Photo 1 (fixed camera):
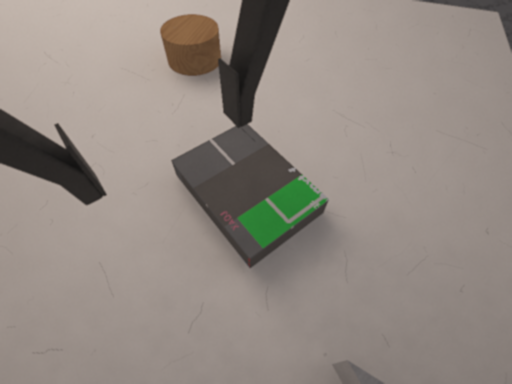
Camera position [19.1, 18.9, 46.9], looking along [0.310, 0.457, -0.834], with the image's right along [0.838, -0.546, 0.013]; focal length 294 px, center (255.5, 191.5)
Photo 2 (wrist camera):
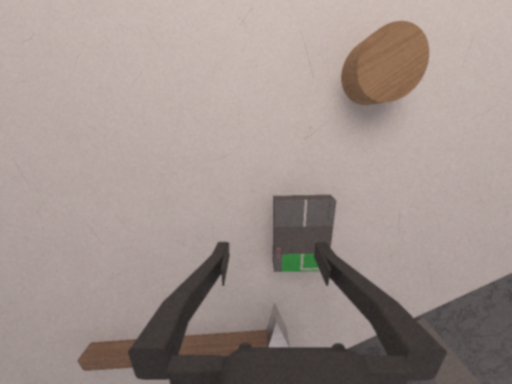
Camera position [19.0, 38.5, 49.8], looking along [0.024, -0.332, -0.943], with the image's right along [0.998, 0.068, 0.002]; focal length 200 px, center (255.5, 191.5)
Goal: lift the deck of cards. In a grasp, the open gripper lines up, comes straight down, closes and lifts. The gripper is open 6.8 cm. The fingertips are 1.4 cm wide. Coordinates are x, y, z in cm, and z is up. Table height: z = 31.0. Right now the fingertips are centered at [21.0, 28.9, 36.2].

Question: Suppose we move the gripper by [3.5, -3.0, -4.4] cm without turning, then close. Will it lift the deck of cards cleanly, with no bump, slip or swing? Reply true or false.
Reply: true

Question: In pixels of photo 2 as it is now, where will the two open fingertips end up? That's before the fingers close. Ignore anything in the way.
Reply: [266, 249] and [330, 250]
